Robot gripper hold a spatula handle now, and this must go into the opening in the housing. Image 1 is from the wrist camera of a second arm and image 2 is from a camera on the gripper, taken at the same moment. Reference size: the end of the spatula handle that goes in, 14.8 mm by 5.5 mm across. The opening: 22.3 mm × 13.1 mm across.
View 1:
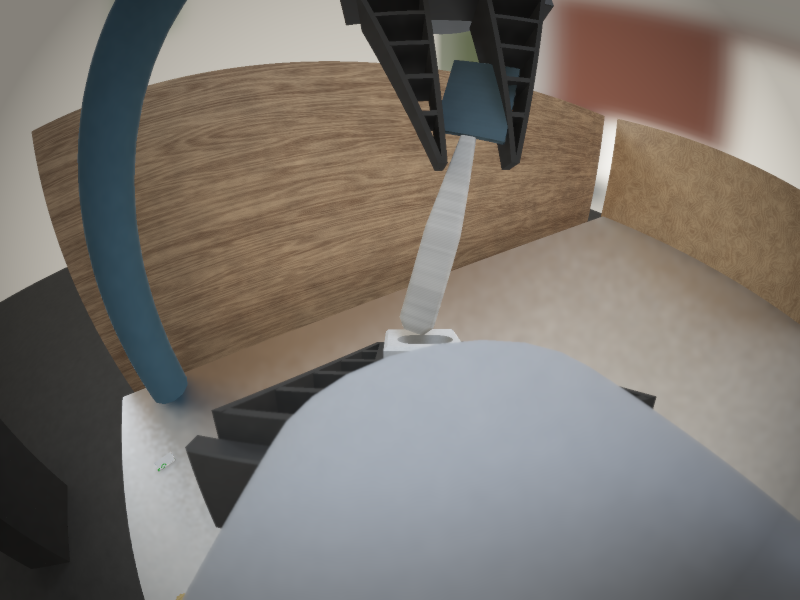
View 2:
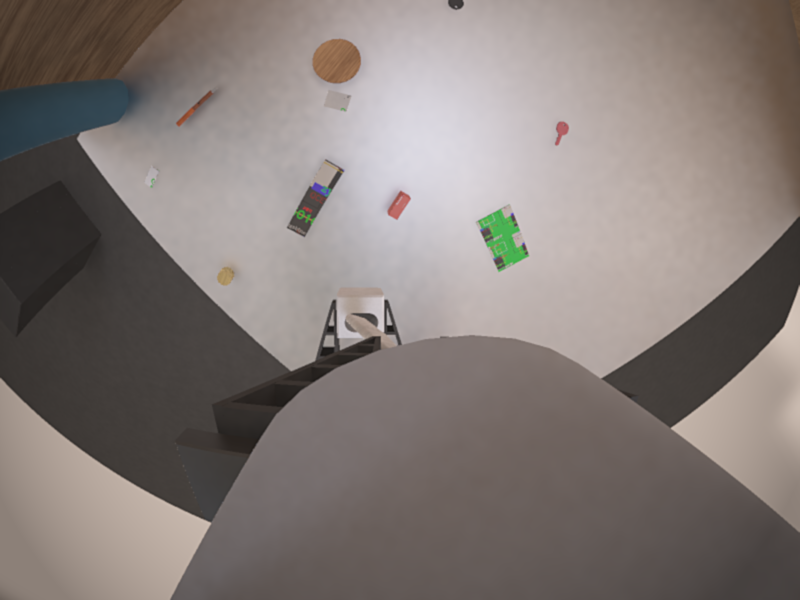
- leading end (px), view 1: (413, 331)
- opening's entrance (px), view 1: (425, 339)
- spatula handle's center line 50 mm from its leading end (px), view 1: (448, 211)
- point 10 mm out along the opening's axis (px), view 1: (425, 314)
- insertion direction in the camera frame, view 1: [0.00, 0.99, 0.16]
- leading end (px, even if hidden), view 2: (354, 319)
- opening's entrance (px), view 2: (361, 322)
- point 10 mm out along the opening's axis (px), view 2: (361, 326)
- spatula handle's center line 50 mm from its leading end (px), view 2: (379, 340)
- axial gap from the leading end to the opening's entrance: 2 mm
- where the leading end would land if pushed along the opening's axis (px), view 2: (354, 318)
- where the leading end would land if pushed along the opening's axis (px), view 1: (413, 337)
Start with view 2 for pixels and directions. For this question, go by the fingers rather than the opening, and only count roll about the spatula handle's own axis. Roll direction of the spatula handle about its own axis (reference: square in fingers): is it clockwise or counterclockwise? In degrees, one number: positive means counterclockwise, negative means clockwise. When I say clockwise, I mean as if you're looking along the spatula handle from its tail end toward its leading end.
-20
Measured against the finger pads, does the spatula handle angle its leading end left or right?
left
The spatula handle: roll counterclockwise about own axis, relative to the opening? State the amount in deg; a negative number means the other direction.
-21
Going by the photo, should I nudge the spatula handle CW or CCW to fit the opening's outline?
Nudge it 21° CCW.
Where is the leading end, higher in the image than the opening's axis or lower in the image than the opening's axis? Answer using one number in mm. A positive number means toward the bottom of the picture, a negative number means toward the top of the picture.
-3
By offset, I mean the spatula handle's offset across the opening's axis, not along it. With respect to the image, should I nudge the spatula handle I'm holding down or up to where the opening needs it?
down
